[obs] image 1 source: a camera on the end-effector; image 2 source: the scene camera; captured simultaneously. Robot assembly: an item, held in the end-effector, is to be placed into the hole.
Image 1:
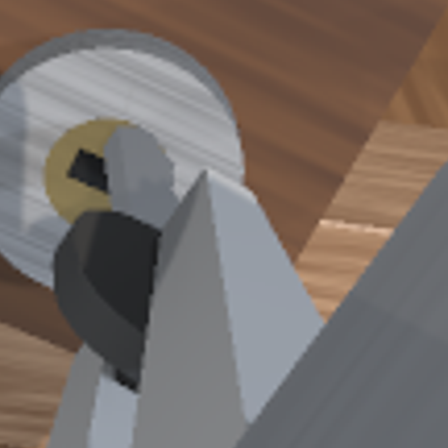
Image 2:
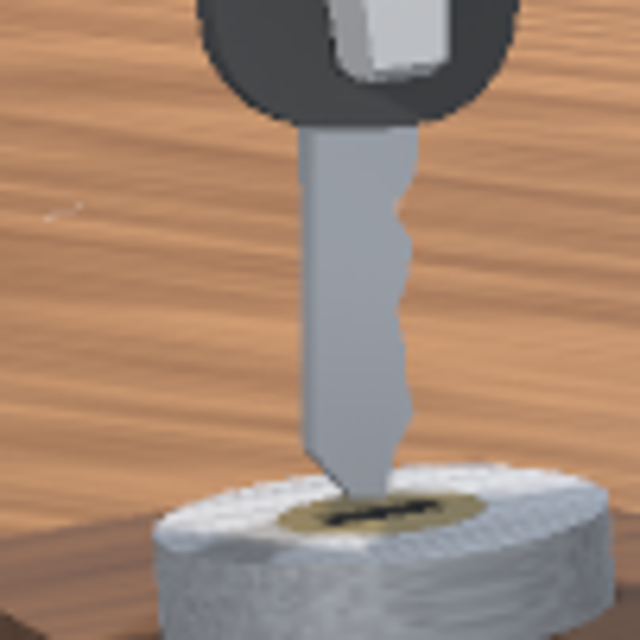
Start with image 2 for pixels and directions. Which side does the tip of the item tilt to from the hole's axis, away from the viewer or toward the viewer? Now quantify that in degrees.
1.4° toward
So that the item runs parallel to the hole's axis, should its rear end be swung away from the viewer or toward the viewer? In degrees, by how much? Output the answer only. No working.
1.4° toward
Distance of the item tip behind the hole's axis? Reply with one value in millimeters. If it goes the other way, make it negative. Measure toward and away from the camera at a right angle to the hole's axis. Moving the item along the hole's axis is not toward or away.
5
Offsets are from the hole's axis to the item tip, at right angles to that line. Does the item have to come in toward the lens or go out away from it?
in
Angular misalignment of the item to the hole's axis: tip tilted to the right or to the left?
left
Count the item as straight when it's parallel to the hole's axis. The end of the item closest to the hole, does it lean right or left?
It leans left.
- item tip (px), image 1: (138, 140)
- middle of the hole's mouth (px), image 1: (107, 177)
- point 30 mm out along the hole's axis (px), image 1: (106, 321)
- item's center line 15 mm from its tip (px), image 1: (151, 208)
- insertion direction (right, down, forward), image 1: [-0.04, -0.34, 0.94]
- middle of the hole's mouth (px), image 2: (381, 513)
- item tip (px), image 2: (363, 494)
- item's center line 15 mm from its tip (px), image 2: (360, 257)
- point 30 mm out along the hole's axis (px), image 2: (344, 33)
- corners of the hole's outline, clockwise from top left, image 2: (311, 518), (427, 499), (450, 507), (333, 527)
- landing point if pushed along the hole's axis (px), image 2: (363, 497)
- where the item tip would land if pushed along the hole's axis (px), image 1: (138, 139)
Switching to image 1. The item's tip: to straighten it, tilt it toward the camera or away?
Away, by 2.0°.
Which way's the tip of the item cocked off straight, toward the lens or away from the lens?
Toward
